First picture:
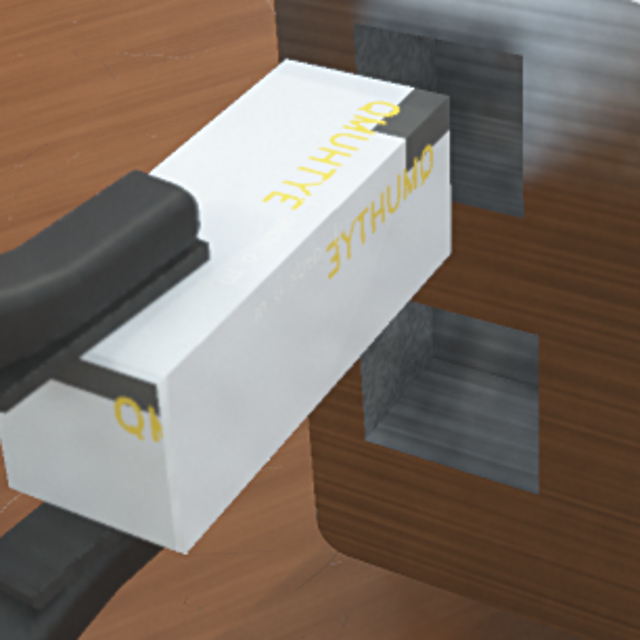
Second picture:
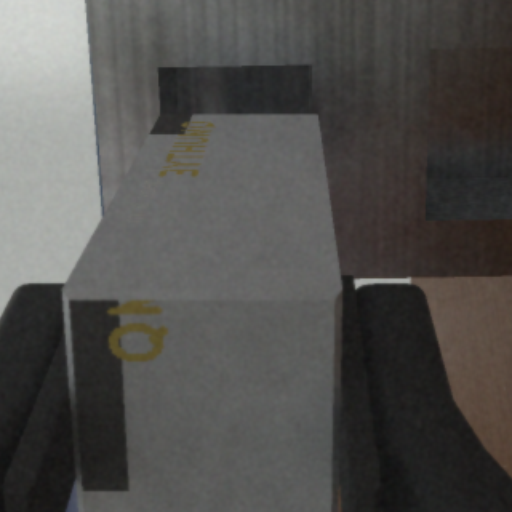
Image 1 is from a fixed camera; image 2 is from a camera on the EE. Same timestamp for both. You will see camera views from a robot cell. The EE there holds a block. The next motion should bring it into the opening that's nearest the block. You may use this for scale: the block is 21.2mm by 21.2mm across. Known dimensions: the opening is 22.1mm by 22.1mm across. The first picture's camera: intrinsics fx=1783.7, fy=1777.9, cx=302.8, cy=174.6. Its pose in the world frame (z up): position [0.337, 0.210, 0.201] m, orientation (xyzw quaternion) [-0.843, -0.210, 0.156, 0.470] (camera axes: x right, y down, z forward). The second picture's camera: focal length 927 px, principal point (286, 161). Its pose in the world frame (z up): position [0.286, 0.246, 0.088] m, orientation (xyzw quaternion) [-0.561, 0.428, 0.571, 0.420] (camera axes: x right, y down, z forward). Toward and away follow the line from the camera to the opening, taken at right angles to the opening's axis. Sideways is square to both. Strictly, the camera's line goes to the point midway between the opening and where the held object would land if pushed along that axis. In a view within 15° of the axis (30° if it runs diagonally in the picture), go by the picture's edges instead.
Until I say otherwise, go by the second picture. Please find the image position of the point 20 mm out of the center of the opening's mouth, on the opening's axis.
(229, 181)

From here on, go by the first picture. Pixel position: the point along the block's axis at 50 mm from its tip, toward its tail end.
(128, 390)

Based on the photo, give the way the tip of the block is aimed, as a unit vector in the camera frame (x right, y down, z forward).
[0.50, -0.47, 0.73]

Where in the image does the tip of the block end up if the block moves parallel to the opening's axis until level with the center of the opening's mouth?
(406, 119)

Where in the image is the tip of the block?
(371, 154)

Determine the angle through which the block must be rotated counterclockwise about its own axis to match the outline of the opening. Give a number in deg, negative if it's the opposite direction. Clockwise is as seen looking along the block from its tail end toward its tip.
1

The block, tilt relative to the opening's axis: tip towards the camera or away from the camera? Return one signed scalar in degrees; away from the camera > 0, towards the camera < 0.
0

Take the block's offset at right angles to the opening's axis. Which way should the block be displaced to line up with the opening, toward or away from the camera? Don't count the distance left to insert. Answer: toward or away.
toward

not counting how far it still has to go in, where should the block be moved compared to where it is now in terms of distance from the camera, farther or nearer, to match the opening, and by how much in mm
nearer, 3 mm

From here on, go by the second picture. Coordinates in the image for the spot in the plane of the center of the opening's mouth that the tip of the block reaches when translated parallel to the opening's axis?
(243, 168)

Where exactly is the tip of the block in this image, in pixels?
(240, 187)

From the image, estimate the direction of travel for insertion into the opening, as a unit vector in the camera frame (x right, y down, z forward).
[0.00, -0.28, 0.96]

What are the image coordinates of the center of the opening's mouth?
(237, 140)

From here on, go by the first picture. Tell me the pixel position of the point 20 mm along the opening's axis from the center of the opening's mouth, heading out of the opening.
(359, 200)

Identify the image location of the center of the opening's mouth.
(438, 120)

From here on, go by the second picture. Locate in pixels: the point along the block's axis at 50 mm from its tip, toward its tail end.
(212, 365)
